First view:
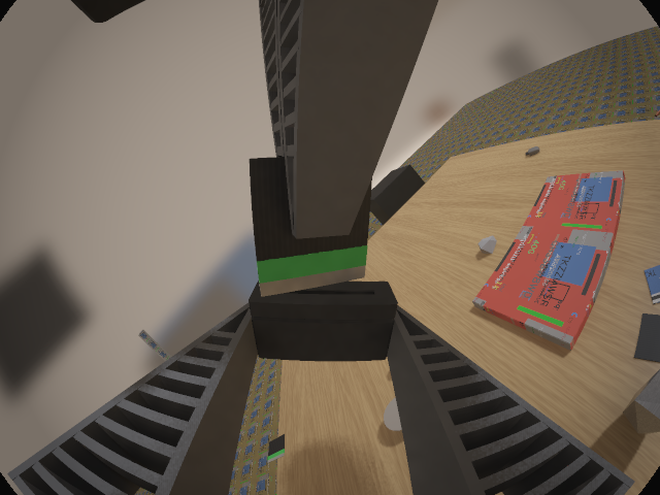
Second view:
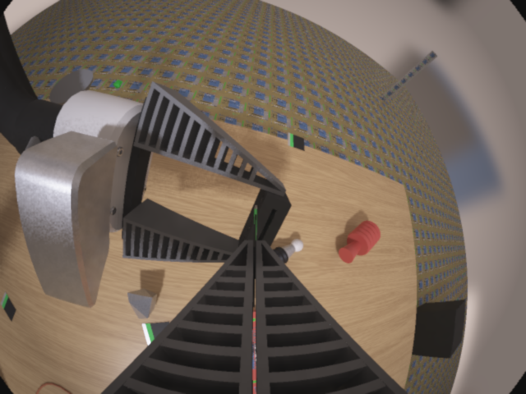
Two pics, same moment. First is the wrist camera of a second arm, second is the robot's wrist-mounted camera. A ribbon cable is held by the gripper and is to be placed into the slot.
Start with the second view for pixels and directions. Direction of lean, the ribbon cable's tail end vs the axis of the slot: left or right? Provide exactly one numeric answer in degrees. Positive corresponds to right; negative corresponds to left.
-2

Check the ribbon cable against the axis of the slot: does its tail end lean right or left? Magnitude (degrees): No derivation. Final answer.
Left, 2°

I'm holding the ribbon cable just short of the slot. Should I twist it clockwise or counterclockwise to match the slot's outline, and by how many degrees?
Clockwise, 21 degrees.

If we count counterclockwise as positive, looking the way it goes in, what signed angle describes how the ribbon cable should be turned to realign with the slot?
-21°

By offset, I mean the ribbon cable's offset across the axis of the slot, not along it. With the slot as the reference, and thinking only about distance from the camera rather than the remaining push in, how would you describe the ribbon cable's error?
Closer to the camera than the target

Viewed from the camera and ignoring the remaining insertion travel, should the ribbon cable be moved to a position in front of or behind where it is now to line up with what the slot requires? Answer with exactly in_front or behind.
behind
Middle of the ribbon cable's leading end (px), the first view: (315, 286)
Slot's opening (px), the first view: (323, 291)
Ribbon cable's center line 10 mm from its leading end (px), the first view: (315, 252)
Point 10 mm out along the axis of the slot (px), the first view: (323, 260)
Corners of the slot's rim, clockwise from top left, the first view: (272, 288), (373, 290), (375, 293), (271, 292)
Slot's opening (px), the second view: (262, 234)
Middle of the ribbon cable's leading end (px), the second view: (255, 233)
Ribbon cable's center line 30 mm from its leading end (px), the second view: (254, 274)
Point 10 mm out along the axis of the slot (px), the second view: (263, 245)
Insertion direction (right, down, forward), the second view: [-0.05, -0.35, 0.93]
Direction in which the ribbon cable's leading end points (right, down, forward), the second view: [-0.01, -0.33, 0.94]
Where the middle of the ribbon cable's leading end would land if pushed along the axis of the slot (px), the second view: (255, 228)
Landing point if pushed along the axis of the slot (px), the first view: (315, 300)

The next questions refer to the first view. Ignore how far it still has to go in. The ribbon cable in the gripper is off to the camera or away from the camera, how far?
To the camera, 4.9 mm.

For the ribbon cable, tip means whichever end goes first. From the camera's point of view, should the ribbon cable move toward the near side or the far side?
Toward the far side.
